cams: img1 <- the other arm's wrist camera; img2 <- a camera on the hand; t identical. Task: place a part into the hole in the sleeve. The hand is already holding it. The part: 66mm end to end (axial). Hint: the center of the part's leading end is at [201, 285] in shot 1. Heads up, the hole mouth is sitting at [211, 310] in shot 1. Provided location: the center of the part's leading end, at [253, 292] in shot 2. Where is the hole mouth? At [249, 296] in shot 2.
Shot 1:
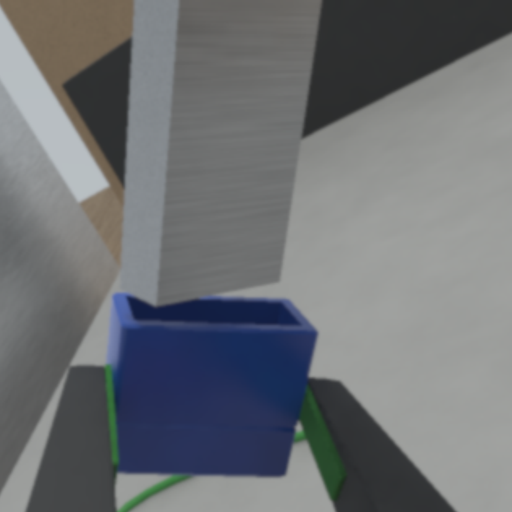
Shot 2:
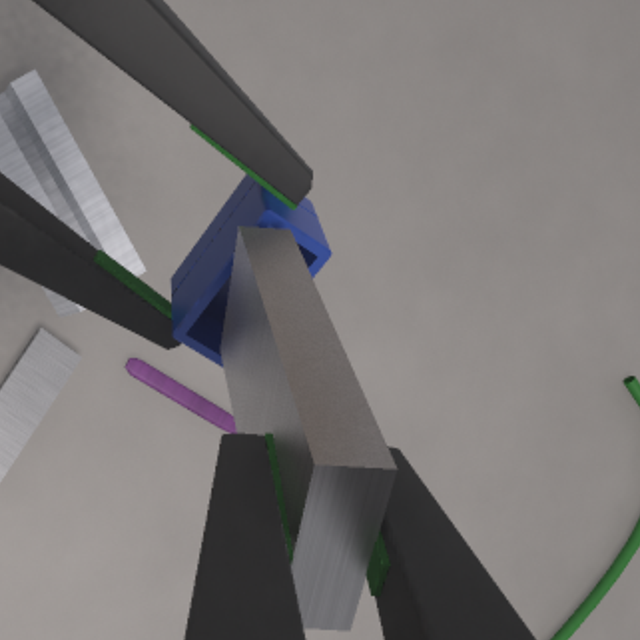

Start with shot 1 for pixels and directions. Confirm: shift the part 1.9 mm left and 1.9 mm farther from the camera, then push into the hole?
Not yet. That move goes the wrong way. Swing the part's tail end 2 degrees right, pivoting on its tip. Roll it 28 degrees clockwise, as seen from its tail end. Shift the part 1.9 mm right and 1.9 mm farther from the camera. Then push it straight in.
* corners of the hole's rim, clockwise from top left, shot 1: [125, 296], [281, 301], [303, 326], [133, 320]
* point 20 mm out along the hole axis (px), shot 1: [233, 165]
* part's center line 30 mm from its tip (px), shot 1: [225, 44]
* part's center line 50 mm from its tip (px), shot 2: [306, 465]
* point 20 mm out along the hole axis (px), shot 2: [260, 354]
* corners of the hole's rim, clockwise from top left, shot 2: [269, 224], [318, 256], [231, 362], [185, 334]
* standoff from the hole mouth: 4.1 mm
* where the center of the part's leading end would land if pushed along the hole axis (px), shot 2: [251, 281]
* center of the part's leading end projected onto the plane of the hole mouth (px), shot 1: [196, 313]

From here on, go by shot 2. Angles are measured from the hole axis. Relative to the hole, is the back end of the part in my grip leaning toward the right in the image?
Yes

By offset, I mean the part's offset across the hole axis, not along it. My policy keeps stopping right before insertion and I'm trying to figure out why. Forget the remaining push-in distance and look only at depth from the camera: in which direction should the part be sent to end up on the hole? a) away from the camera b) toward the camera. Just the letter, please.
a

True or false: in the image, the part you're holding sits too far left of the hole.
False

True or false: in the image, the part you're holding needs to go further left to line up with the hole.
True
